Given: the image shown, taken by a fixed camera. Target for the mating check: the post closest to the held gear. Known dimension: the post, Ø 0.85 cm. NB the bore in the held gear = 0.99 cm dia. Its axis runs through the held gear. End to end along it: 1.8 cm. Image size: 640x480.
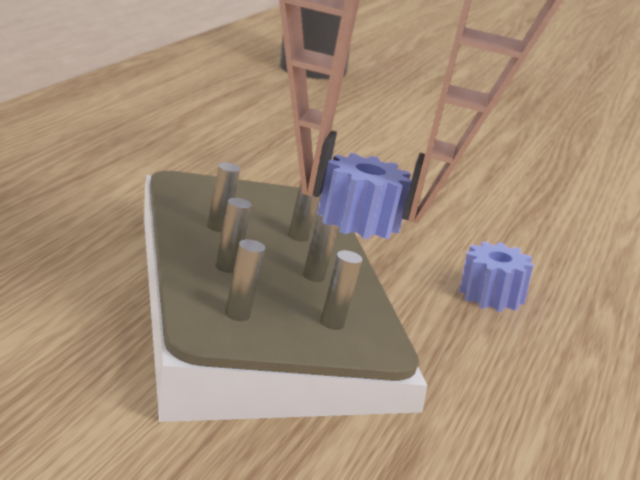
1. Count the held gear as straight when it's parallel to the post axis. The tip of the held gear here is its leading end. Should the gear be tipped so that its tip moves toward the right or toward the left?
Its tip should move toward the left.
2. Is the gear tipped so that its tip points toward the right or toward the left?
Its tip points toward the right.
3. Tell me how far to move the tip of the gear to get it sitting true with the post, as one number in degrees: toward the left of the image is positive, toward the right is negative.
2°
